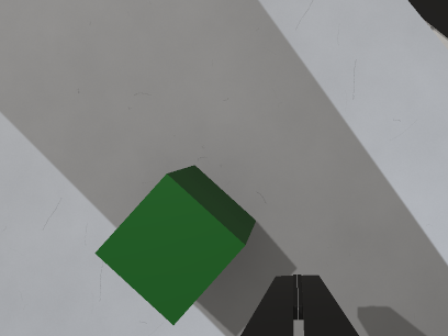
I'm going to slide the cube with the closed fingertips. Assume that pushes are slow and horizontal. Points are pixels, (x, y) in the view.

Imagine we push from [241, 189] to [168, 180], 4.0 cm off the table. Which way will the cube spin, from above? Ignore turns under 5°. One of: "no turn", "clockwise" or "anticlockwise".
anticlockwise

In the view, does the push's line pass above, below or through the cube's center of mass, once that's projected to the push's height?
Above it

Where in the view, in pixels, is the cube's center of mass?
[185, 234]

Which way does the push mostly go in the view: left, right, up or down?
left
